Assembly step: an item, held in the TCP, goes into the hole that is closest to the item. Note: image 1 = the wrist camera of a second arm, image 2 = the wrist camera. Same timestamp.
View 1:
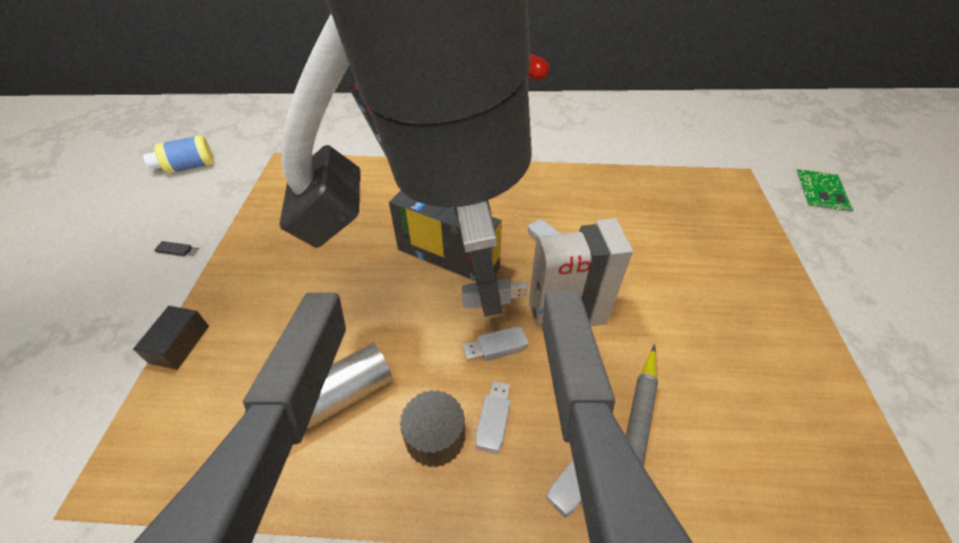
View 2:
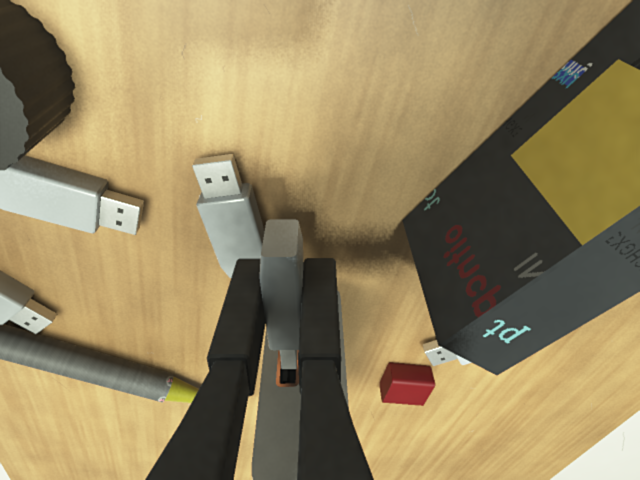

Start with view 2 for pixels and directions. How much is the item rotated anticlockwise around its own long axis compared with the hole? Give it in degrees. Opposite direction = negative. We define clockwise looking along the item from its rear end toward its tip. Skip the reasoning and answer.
-1

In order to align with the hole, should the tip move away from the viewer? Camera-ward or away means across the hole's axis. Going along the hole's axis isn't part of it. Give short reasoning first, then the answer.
View 2: tip at (290, 352), hole at (288, 366)
View 1: tip at (526, 289), hole at (538, 289)
Let g be the gap along the axis, d the offset away from view 2's camera, and s the offset to the right in view 2
s ≈ 1.0 mm
In view 2 it looks 3.9 mm out along the axis: 0.57 g + 0.82 d - 0.01 s = 3.9
In view 1 it looks 7.9 mm out along the axis: 0.98 g + 0.16 d + 0.15 s = 7.9
Solving: g = 8.0 mm, d = -0.8 mm
So: Yes
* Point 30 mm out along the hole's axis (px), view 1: (495, 294)
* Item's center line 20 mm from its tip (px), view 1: (498, 292)
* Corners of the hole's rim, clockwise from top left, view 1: (538, 280), (540, 286), (538, 297), (536, 292)
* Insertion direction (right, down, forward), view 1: [0.99, -0.12, 0.10]
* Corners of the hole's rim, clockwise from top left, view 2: (281, 350), (296, 349), (295, 383), (279, 383)
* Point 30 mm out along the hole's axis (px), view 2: (282, 301)
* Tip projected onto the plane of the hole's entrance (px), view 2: (291, 368)
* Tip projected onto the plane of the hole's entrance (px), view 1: (538, 287)
